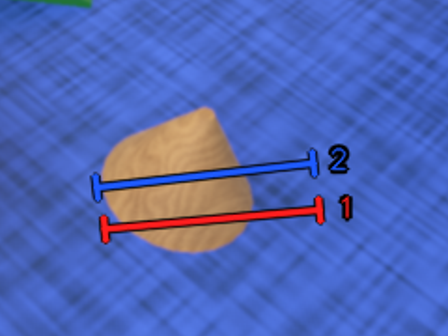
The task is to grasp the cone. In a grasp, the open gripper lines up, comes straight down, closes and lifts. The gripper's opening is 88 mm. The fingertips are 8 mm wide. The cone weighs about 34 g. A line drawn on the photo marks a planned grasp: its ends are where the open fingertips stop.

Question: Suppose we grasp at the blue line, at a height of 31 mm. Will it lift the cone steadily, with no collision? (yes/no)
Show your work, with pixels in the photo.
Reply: Open fingertips: (96, 187) and (313, 163)
Way in: clear.
The fingers overlap it by 3 mm from their tips.
They meet a corner or a slope.
That's too steep for friction to hold.
Answer: no
